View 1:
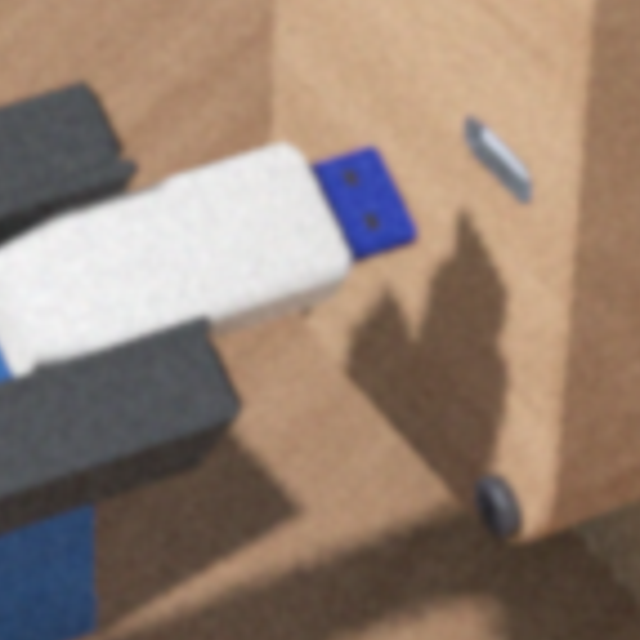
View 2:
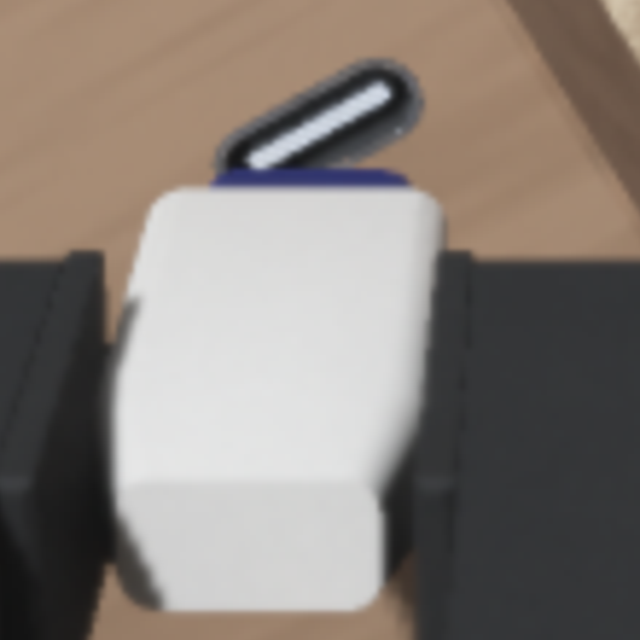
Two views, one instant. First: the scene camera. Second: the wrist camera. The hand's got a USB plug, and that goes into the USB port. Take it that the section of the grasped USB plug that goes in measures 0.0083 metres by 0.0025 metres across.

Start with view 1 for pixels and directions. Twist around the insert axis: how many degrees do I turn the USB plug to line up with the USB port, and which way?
30°, counterclockwise
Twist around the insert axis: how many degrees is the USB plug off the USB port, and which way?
30°, clockwise
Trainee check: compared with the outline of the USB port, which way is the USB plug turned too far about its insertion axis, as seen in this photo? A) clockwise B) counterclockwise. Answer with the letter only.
A
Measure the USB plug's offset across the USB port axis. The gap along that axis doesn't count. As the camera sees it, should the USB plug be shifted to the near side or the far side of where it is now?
the far side
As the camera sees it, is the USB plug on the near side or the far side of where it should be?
the near side
